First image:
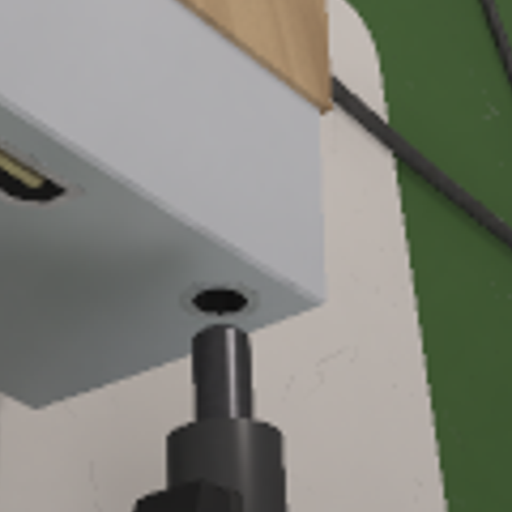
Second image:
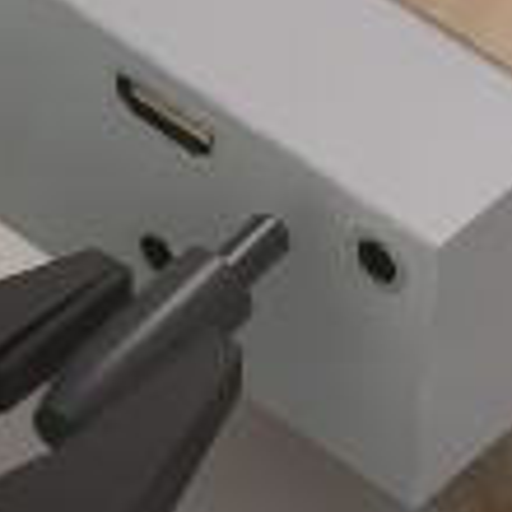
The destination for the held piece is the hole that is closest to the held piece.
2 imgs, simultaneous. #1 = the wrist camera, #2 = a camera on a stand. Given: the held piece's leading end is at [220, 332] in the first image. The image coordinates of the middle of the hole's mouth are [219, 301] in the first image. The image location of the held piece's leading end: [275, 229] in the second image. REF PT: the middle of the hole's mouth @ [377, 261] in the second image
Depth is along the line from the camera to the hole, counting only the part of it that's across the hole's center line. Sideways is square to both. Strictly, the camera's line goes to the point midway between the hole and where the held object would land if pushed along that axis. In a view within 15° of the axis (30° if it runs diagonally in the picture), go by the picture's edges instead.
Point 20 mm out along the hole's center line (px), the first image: [216, 475]
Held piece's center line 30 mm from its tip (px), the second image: [106, 387]
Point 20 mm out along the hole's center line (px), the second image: [258, 359]
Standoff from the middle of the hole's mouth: 9.1 mm
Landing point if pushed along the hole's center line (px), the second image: [329, 185]
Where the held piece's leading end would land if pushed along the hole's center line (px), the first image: [222, 251]
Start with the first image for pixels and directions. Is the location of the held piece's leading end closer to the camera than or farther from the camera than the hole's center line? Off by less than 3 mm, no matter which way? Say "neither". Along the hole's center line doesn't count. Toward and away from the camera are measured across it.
Closer
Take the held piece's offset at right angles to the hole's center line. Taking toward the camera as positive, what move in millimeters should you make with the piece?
-10.1 mm
